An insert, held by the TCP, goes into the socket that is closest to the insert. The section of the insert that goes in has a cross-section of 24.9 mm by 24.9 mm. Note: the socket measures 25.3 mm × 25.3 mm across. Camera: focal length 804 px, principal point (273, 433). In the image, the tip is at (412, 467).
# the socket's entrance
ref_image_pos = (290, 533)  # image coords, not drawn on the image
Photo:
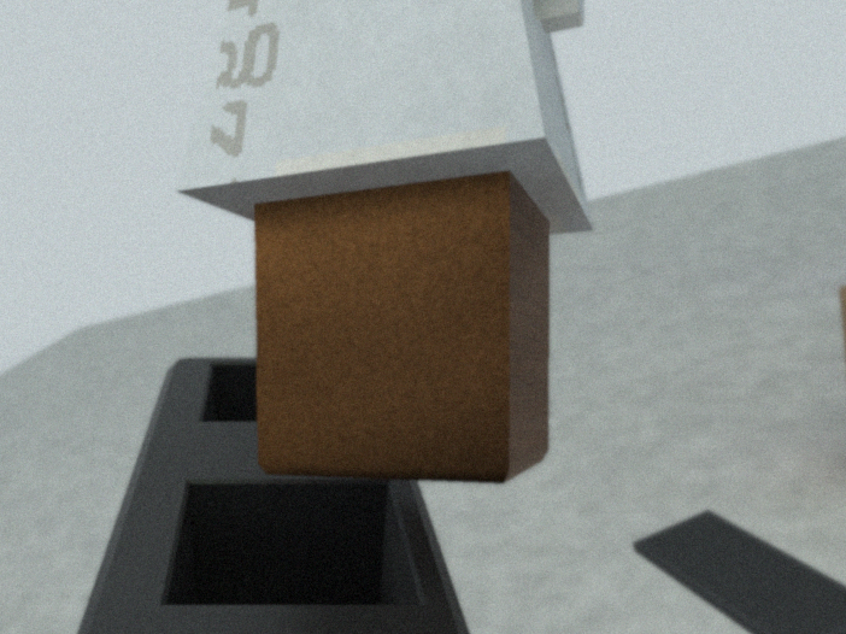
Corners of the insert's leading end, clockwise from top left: (266, 474), (349, 456), (542, 461), (503, 484)
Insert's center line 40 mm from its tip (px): (410, 91)
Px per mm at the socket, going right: 8.8
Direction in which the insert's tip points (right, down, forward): [0.01, 1.00, 0.06]
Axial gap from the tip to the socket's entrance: 9 mm
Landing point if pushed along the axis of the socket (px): (407, 534)
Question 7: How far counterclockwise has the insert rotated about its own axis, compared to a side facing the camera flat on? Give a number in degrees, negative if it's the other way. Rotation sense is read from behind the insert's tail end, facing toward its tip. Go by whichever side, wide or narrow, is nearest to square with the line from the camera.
-17
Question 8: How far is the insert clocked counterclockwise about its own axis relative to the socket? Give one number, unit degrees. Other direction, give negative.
-26
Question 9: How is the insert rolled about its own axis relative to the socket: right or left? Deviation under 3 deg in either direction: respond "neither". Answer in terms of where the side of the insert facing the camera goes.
Left
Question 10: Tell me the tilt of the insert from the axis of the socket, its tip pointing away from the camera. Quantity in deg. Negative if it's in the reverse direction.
-22
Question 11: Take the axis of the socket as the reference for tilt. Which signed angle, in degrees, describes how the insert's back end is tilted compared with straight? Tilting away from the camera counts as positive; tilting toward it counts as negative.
+22°
